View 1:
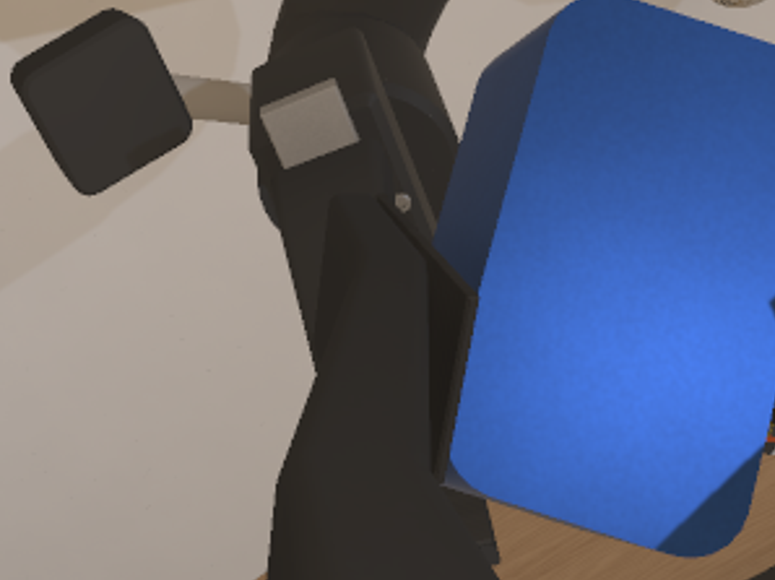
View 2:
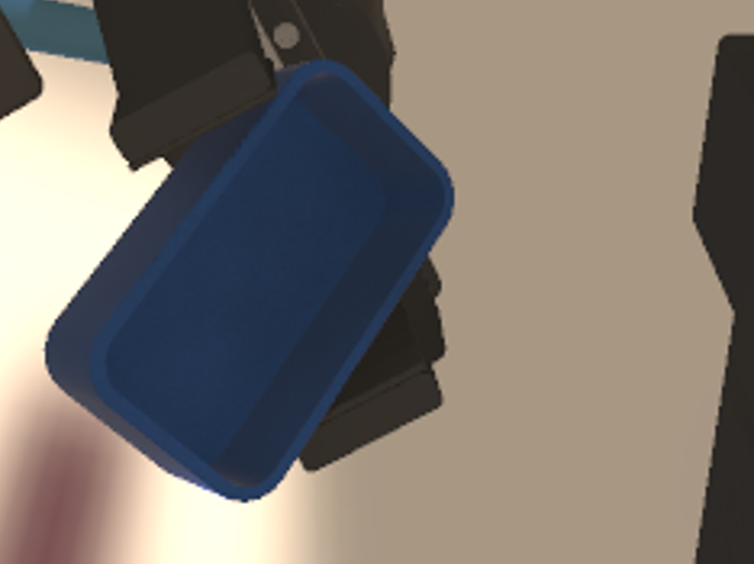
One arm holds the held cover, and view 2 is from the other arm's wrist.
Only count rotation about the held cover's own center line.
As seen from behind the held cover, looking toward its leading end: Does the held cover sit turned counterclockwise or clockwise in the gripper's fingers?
clockwise
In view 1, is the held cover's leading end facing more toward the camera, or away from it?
away
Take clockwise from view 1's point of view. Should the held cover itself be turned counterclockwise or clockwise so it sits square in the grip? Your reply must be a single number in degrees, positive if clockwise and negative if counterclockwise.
-18
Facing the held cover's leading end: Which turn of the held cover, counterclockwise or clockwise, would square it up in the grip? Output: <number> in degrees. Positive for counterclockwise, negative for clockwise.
-18
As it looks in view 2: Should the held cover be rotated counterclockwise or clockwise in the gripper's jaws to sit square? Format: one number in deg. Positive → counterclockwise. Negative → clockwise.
-18
